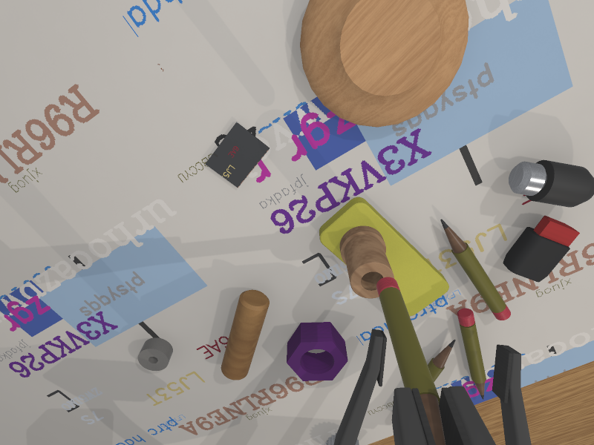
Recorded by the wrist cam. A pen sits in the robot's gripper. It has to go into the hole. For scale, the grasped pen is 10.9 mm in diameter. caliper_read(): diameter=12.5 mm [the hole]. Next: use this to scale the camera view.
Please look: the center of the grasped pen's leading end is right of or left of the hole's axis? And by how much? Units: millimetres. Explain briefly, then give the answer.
Leading end at [386, 284], hole at [372, 281]
Gap along the axis ≈ 9.1 mm
Pushed straight in, it lands at [383, 274]
Its miss has a component of 12.3 px right
Scale that way ≈ 1.87 px/mm
Offset = 12.3 / 1.87 = 6.6 mm
Answer: Right, 6.6 mm

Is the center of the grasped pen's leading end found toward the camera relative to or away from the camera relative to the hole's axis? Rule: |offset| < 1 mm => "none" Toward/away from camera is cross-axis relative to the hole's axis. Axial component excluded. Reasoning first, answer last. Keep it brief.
Leading end at [386, 284], hole at [372, 281]
Gap along the axis ≈ 9.1 mm
Pushed straight in, it lands at [383, 274]
Its miss has a component of 3.6 px toward the camera
Scale that way ≈ 1.51 px/mm
Offset = 3.6 / 1.51 = 2.4 mm
Answer: Toward

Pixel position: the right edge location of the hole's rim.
[383, 278]

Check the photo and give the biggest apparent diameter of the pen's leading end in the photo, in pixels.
17 px

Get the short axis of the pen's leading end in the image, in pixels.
14 px

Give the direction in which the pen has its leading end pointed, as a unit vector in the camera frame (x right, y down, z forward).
[0.02, -0.45, 0.89]

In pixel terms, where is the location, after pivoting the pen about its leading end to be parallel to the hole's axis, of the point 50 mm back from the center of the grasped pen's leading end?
[412, 358]
